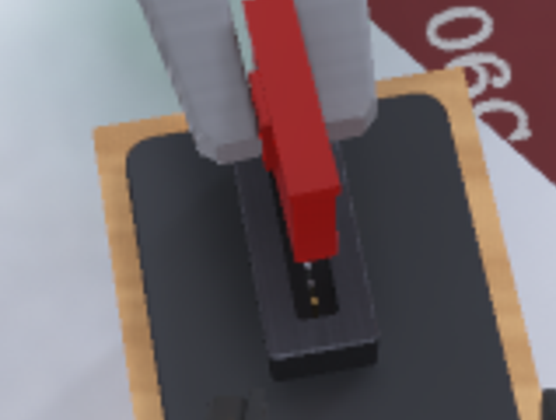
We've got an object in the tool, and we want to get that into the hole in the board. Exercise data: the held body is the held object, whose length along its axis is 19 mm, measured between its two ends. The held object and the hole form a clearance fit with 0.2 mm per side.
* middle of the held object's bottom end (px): (296, 175)
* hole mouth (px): (302, 233)
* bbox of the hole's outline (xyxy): [265, 149, 340, 321]
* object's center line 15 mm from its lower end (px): (291, 109)
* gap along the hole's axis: 11 mm
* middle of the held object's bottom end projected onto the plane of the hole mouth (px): (299, 216)
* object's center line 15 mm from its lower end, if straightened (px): (291, 109)
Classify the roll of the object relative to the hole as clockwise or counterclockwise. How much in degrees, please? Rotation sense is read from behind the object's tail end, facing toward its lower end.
counterclockwise, 2°
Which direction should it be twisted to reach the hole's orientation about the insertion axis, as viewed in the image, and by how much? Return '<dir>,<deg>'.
clockwise,2
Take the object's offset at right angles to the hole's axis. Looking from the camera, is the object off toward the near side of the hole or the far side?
Far side
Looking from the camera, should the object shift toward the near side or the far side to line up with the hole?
Near side
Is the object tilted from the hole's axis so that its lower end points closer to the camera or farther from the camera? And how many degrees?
0°
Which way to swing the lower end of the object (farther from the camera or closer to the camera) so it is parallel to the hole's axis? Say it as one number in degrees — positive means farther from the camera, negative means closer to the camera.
0
